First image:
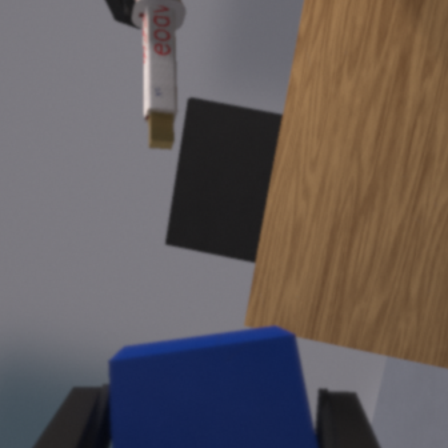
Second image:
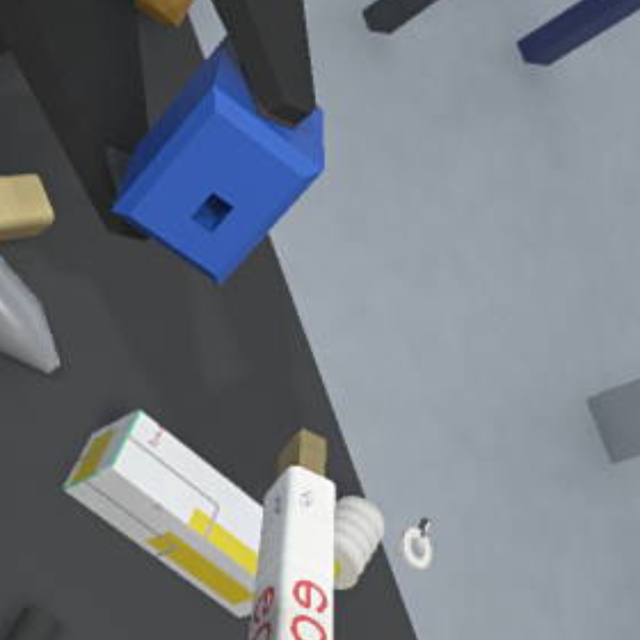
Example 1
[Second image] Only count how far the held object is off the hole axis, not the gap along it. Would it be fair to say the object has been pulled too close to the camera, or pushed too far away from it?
pushed
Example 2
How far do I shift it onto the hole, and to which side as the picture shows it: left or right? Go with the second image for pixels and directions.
17.1 mm to the left
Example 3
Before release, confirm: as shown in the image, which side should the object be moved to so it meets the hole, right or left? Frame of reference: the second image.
Left
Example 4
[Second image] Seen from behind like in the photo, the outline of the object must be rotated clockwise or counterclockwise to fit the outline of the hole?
clockwise
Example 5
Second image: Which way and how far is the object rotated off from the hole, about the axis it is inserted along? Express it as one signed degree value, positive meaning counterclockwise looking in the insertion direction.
+8°
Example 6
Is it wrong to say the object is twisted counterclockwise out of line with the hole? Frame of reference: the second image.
No
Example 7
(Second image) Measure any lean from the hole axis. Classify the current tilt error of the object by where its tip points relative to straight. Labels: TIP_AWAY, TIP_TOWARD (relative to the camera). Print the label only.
TIP_TOWARD
